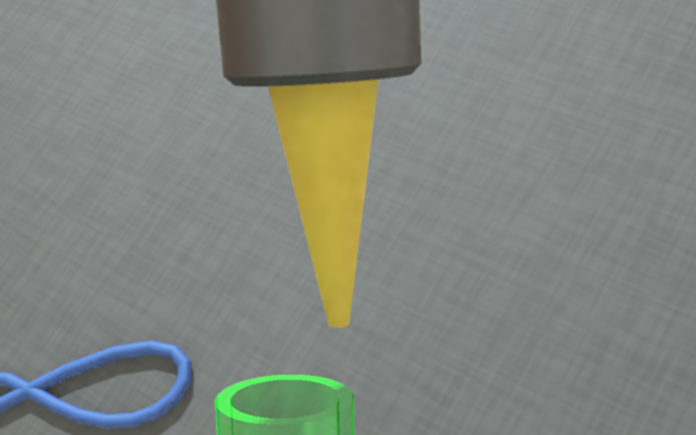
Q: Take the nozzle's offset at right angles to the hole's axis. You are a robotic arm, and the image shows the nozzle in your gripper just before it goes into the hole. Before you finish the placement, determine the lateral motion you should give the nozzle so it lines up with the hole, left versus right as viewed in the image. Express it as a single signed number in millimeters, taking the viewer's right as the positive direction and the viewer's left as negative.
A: -6.2 mm
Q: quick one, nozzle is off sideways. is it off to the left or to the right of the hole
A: to the right
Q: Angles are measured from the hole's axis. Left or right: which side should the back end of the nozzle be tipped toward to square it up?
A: Right
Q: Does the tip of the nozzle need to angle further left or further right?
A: Further left
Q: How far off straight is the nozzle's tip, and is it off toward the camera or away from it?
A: 2.3°, away from the camera
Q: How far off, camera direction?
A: 2.3 mm too far from the camera.
